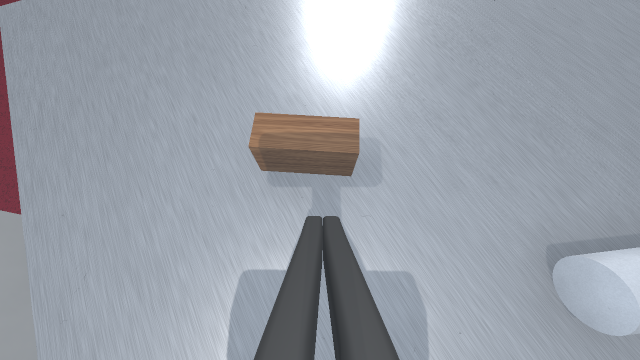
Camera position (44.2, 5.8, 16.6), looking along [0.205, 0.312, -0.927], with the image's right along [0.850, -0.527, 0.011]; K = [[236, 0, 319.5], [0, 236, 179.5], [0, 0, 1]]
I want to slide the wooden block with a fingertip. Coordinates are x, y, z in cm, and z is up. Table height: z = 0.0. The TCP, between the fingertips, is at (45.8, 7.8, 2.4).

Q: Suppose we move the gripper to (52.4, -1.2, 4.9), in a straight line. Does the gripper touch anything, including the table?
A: No.
